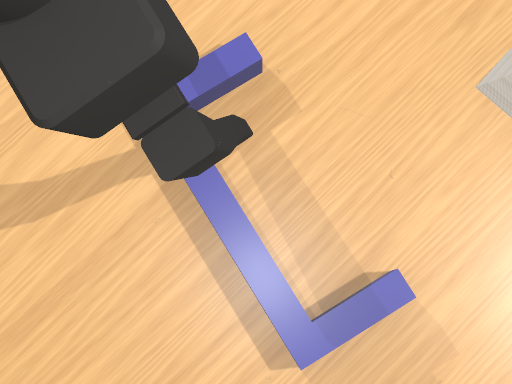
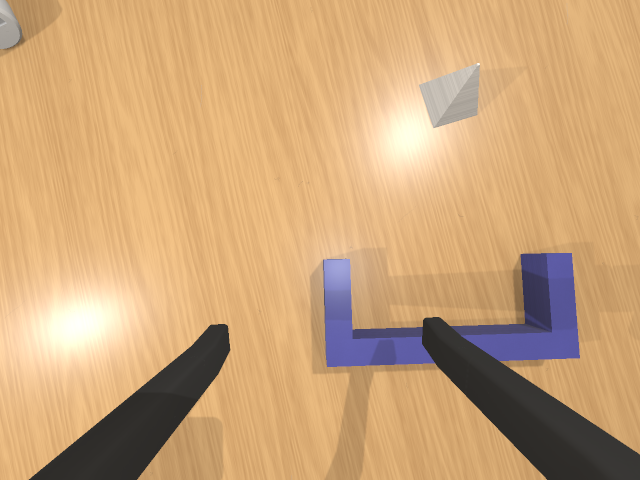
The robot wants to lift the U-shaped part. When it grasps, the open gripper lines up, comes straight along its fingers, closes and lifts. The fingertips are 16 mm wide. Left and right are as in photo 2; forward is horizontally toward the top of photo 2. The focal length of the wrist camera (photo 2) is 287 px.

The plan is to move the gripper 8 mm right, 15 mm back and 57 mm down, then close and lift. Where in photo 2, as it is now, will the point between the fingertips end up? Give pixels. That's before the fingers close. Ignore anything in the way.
[334, 334]

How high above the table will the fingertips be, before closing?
6 mm

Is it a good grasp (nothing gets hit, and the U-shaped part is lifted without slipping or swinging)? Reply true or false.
false
